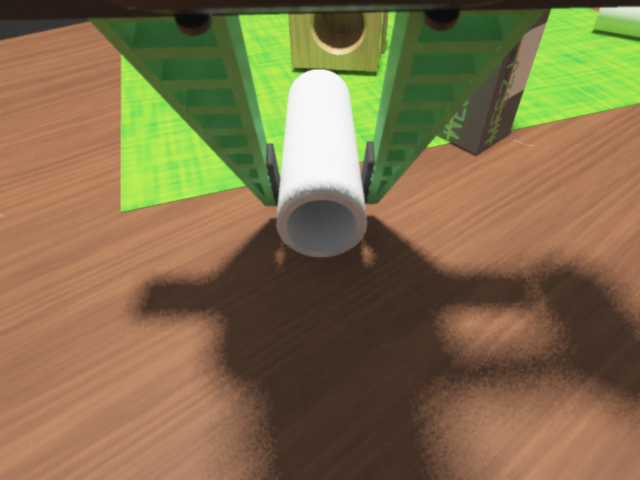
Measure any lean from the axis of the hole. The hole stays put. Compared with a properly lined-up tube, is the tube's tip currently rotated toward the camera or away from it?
The tip is rotated 4° away from the camera.

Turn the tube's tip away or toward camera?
toward

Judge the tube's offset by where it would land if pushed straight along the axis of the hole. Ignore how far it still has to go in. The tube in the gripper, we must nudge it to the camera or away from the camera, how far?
To the camera, 8.2 mm.

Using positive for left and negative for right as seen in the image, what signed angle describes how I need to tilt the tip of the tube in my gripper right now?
-9°

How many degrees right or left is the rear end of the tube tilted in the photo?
9° right.

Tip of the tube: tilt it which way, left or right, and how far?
9° to the right

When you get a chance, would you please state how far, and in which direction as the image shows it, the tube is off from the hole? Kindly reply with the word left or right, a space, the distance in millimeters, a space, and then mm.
right 3.5 mm

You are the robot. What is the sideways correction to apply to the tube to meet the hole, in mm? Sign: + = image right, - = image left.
-3.5 mm
